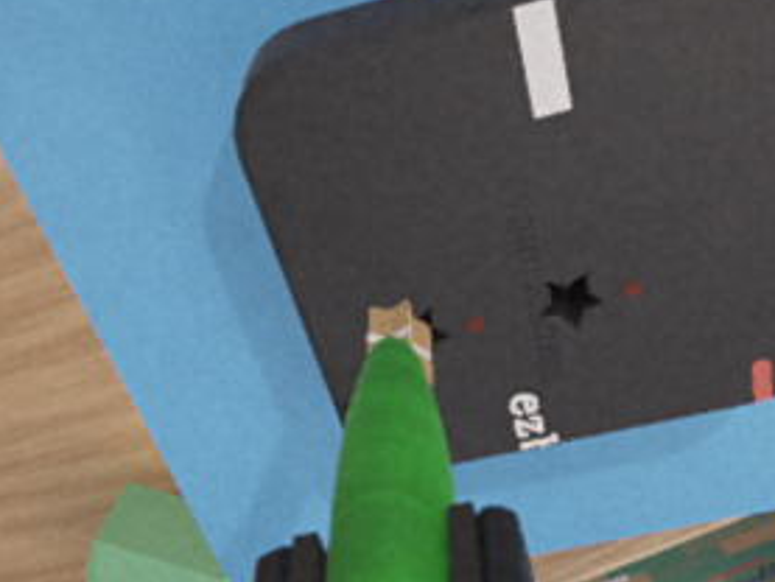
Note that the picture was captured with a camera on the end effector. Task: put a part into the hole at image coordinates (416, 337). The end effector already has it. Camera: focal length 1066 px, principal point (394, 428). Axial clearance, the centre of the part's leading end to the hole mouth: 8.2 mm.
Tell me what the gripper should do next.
Shift the part 2.4 mm right and 7.3 mm away from the camera. Then guide it straight in.
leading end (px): (396, 324)
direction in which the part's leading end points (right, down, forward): [0.00, -0.62, 0.78]
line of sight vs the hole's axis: 34°
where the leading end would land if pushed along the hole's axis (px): (396, 286)
